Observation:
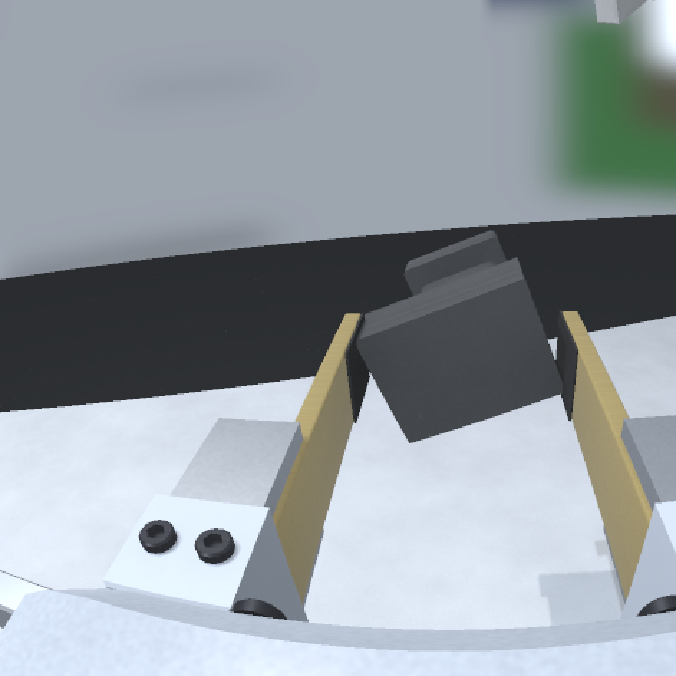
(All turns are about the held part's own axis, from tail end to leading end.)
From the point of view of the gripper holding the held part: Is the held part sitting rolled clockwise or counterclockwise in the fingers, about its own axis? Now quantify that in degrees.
counterclockwise, 21.0°
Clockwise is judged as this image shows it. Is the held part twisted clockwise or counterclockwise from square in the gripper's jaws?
counterclockwise
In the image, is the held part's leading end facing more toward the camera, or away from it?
away
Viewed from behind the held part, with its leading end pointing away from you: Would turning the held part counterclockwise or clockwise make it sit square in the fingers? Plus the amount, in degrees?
clockwise, 21.0°
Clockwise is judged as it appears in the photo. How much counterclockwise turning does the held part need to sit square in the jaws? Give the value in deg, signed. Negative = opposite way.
-21.0
